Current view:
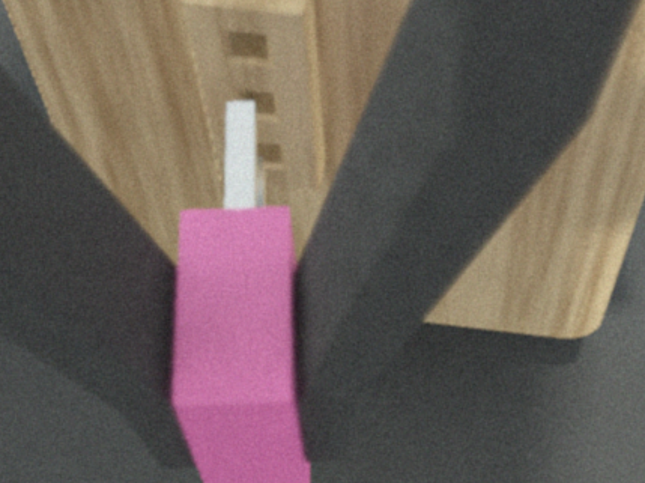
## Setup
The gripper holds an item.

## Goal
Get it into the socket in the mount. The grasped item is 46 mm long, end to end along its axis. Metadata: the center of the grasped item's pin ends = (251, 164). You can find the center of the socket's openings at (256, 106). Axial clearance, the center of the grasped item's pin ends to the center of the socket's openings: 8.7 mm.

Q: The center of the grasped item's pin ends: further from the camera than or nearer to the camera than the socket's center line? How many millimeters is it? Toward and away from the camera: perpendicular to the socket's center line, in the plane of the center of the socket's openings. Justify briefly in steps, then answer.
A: Tip at (251, 164), socket at (256, 106)
Gap along the axis ≈ 8.7 mm
Pushed straight in, it lands at (262, 115)
Its miss has a component of 7.8 px further from the camera
Scale that way ≈ 4.19 px/mm
Offset = 7.8 / 4.19 = 1.9 mm
Answer: further, 1.9 mm
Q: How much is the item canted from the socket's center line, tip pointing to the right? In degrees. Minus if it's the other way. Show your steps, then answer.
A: Tip at (251, 164)
30 mm back along its center line: (250, 352)
If it were straight, that would be at (208, 351)
The difference has a component of 40.7 px to the right
At about 7.75 px/mm, that's 40.7 / 7.75 = 5.3 mm
Its back end leans asin(5.3 / 30) = 10° that way, so its tip points to the left
Answer: -10
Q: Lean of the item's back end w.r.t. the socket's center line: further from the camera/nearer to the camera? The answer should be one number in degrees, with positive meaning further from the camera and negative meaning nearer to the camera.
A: -3
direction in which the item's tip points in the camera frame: [-0.05, -0.88, 0.46]
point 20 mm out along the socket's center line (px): (229, 222)
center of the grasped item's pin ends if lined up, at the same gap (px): (245, 155)
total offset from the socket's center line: 2.2 mm
